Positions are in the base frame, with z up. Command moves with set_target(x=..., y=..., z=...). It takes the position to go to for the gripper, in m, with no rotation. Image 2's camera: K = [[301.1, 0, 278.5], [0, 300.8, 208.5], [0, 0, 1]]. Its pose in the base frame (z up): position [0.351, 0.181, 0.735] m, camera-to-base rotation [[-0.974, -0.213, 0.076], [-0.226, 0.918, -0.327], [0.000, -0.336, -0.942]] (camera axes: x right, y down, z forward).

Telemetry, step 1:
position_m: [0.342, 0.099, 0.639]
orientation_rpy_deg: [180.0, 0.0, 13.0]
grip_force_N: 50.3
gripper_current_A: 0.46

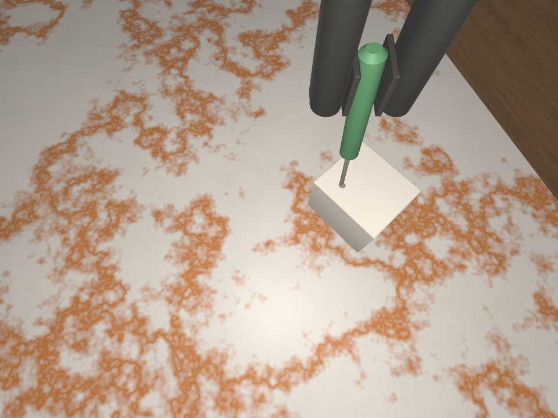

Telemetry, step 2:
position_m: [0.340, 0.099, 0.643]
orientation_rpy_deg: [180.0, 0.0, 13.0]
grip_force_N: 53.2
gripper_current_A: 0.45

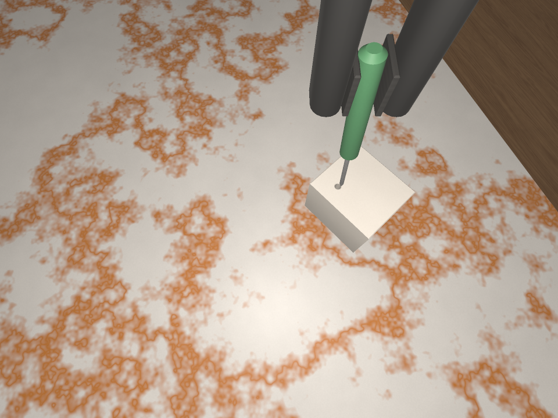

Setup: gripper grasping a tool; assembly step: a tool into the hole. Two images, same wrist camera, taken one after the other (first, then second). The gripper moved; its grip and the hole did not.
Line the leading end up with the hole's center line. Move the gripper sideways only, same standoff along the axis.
set_target(x=0.341, y=0.095, z=0.643)
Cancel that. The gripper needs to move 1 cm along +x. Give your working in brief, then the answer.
Now at [0.340, 0.099, 0.643]
Move by [0.010, 0.000, 0.000]
x: 0.340 + 0.010 = 0.350
y: 0.099 + 0.000 = 0.099
z: 0.643 + 0.000 = 0.643
So: set_target(x=0.350, y=0.099, z=0.643)
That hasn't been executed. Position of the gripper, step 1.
[0.342, 0.099, 0.639]
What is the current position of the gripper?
[0.340, 0.099, 0.643]
